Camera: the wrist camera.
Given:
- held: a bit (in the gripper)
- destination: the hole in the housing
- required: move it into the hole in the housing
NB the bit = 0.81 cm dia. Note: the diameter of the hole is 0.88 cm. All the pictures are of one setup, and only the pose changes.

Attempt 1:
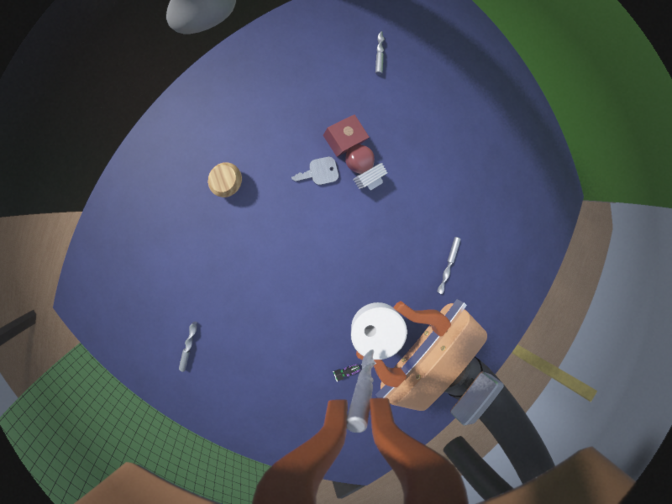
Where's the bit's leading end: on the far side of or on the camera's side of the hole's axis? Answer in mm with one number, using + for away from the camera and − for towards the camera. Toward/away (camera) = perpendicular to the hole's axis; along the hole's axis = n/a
9
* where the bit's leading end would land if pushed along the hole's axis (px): (368, 343)
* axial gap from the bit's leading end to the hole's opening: 20 mm

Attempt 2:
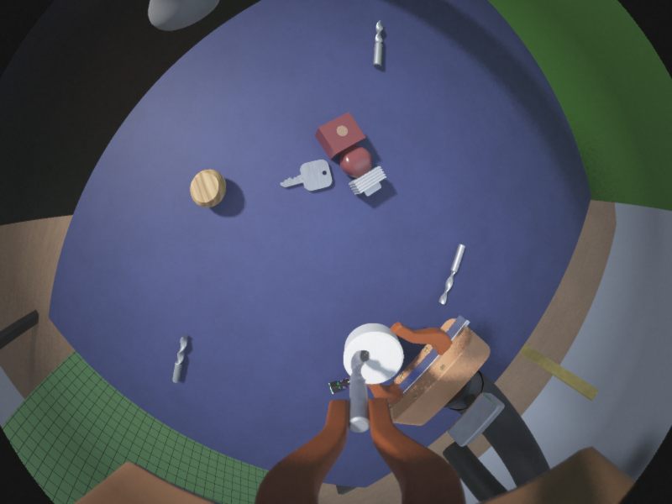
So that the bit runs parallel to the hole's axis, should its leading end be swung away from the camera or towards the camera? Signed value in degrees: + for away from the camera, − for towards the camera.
-2
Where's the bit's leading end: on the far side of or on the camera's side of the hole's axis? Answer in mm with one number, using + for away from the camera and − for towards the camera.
-2
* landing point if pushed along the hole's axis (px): (357, 353)
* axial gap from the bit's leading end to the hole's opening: 4 mm

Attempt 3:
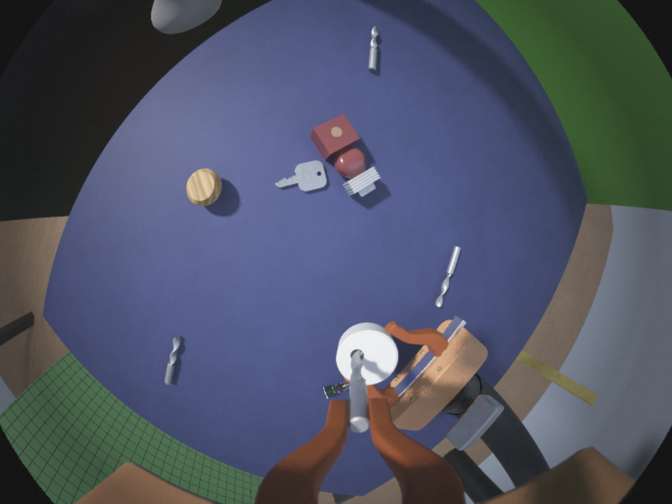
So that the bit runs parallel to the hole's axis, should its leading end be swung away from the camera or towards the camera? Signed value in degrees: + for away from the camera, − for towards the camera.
0
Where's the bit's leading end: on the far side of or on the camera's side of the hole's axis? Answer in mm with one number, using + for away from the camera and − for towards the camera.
0
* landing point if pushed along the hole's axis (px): (357, 355)
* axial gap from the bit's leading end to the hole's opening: 0 mm
